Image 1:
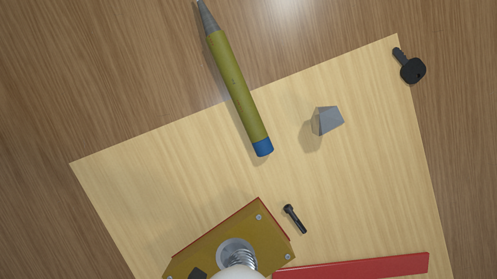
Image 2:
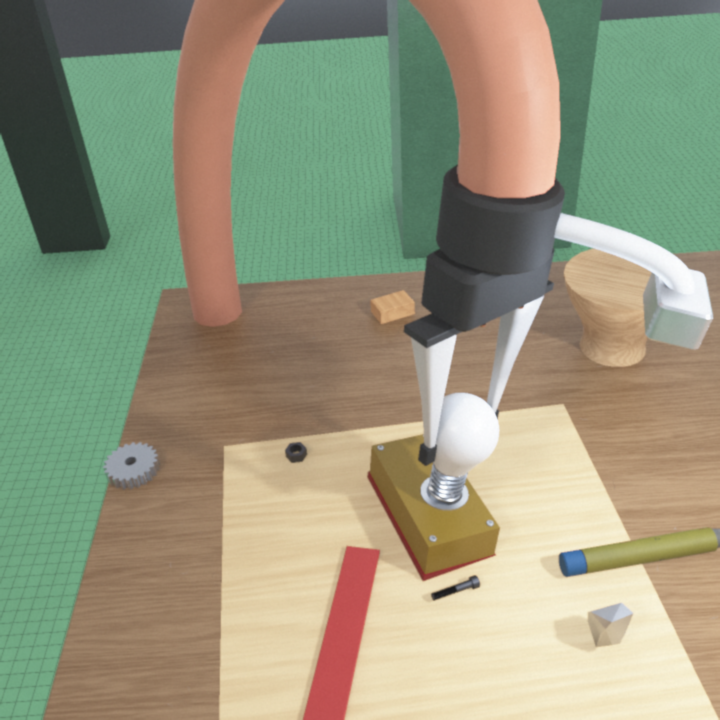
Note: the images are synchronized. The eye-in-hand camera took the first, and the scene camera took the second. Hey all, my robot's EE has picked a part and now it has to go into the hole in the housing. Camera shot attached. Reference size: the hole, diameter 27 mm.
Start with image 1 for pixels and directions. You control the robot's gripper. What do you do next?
Swing the part's tail end 3° to the right and 5° away from the viewer, pivoting on its leading end. Shift the part 6.7 mm to the left and 0.6 mm away from the viewer. Then guide it straight in.
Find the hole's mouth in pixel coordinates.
(235, 257)
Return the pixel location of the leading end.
(242, 262)
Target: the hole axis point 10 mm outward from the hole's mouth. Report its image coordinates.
(234, 264)
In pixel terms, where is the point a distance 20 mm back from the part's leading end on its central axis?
(241, 277)
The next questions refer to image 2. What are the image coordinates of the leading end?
(444, 490)
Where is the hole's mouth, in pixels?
(444, 491)
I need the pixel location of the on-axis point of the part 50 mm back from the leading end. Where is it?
(458, 438)
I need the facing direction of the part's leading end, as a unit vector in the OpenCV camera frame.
[-0.14, 0.81, 0.57]
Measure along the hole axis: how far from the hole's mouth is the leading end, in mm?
8.7 mm
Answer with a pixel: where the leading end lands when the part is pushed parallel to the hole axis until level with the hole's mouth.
(443, 498)
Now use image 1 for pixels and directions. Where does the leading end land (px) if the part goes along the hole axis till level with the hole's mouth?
(242, 256)
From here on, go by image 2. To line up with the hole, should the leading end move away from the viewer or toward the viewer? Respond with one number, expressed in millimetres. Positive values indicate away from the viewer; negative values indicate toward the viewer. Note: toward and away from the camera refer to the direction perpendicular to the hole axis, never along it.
6.7
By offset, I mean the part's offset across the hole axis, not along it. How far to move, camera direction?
6.7 mm away from the camera.
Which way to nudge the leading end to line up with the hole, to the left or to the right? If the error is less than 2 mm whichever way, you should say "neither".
neither
